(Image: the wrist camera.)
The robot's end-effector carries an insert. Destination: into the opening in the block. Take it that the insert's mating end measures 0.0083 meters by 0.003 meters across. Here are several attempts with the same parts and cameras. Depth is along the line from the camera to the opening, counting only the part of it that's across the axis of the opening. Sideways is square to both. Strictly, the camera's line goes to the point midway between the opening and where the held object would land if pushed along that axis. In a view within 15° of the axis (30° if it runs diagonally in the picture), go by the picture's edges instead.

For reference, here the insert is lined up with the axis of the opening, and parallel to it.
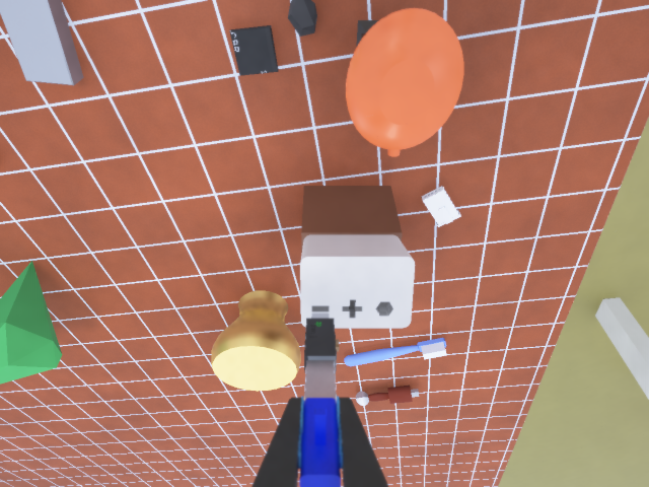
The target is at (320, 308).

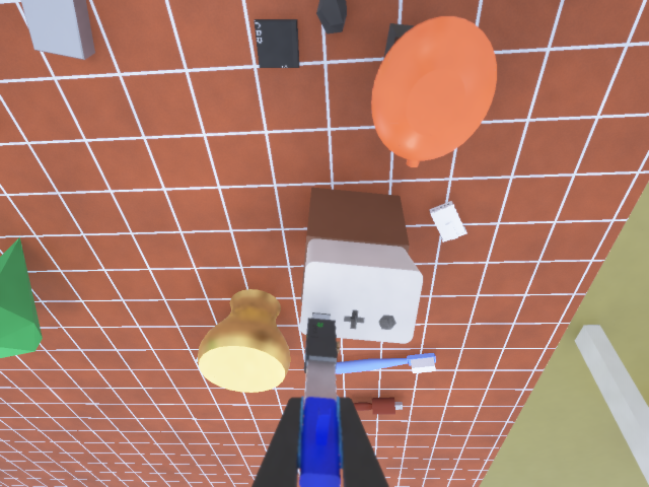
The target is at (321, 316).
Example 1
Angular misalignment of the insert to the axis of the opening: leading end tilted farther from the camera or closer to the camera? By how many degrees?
0.3 deg farther

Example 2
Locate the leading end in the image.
(321, 316)

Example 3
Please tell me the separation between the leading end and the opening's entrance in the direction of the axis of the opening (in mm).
0.2

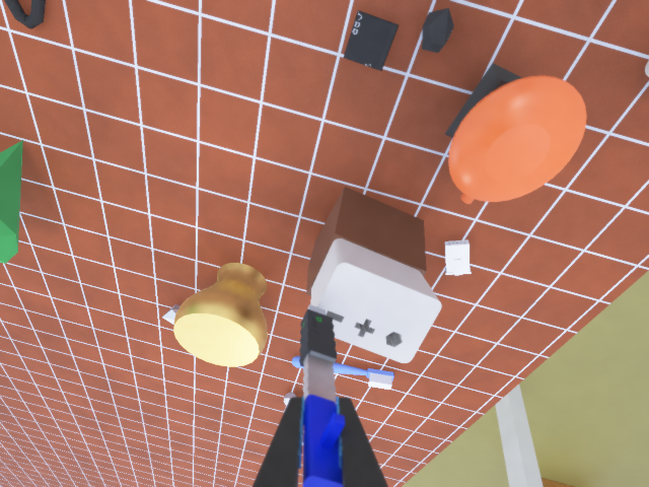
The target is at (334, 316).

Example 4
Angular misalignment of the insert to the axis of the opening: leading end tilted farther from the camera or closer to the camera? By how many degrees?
1.9 deg closer

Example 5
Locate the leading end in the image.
(316, 309)

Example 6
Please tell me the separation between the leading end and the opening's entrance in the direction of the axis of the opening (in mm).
1.1

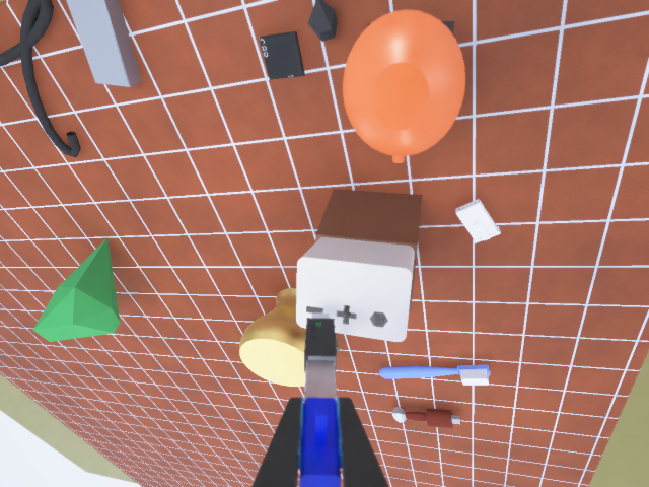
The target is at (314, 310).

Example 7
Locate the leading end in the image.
(320, 315)

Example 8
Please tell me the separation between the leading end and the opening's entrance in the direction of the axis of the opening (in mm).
7.4
